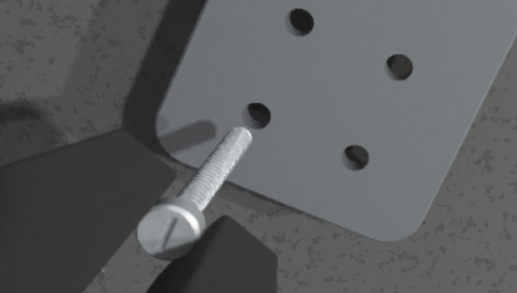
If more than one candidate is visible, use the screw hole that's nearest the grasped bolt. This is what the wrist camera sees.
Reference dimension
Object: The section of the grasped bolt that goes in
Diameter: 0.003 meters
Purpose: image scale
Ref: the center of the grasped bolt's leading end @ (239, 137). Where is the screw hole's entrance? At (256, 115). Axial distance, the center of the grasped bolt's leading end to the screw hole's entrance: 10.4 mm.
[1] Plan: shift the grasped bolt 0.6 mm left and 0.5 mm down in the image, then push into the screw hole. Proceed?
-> No. Tilt the grasped bolt's back end 3 degrees up in the image, pivoting on its leading end. Then make that move, and slide it straight in.
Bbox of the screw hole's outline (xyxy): [241, 102, 270, 129]
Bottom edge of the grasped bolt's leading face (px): (240, 148)
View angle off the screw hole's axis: 22 degrees
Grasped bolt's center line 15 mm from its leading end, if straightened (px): (199, 185)
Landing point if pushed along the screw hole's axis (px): (260, 111)
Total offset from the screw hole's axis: 0.8 mm
